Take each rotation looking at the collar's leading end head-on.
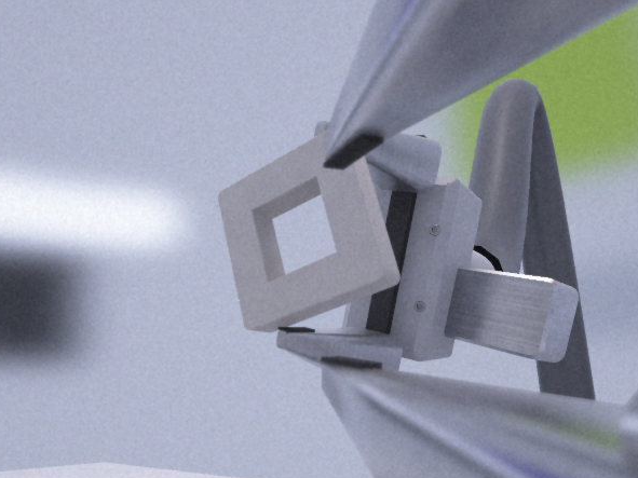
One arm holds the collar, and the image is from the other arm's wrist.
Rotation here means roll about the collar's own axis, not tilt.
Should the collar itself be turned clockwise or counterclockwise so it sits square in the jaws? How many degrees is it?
Clockwise, 30 deg

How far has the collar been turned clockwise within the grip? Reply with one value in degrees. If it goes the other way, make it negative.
-30
